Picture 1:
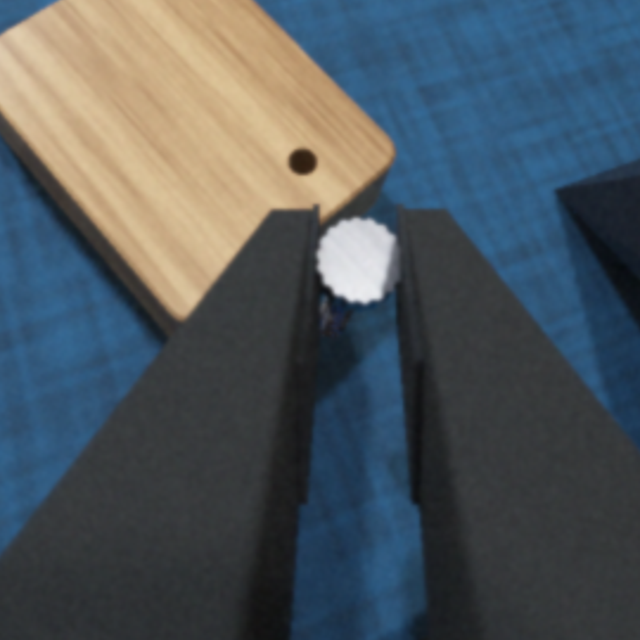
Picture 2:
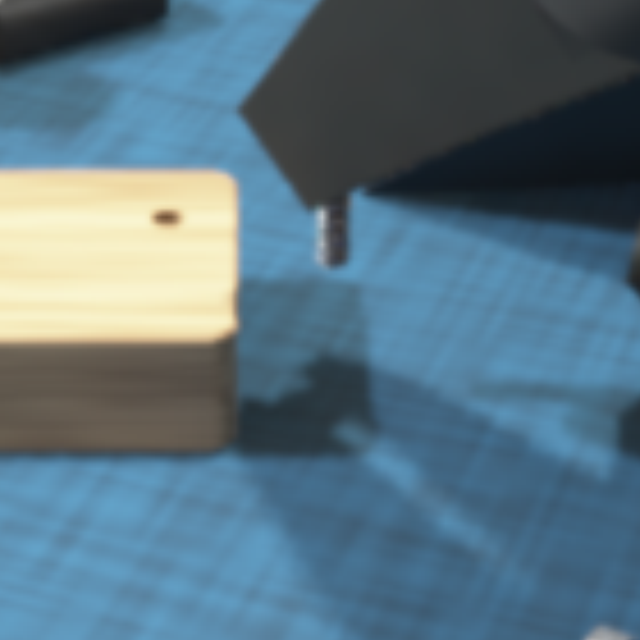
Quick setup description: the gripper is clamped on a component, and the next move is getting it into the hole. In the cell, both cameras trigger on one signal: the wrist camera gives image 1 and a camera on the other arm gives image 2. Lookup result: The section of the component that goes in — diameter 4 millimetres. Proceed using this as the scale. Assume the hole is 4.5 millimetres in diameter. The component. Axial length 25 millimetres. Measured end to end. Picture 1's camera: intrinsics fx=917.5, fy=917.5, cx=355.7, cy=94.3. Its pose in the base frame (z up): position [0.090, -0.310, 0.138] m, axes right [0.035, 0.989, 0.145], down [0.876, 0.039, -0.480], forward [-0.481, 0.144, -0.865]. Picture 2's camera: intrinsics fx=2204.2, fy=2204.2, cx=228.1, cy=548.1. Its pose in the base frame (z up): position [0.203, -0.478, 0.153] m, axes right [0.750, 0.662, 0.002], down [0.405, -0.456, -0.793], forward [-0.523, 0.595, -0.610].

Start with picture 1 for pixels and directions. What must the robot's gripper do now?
Move the component 10.4 mm left and 22.1 mm farther from the camera. Then push it straight in.
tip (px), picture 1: (330, 323)
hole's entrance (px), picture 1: (302, 161)
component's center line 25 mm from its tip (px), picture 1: (360, 259)
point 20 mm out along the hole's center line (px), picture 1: (317, 96)
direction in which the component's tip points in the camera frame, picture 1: [-0.16, 0.49, 0.86]
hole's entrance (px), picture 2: (168, 218)
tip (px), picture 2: (332, 261)
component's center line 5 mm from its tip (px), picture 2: (334, 224)
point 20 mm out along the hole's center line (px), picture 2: (165, 72)
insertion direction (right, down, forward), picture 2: [0.00, 0.79, 0.61]
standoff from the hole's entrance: 1.6 mm
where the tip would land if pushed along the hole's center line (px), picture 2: (332, 272)
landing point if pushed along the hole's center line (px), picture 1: (328, 326)
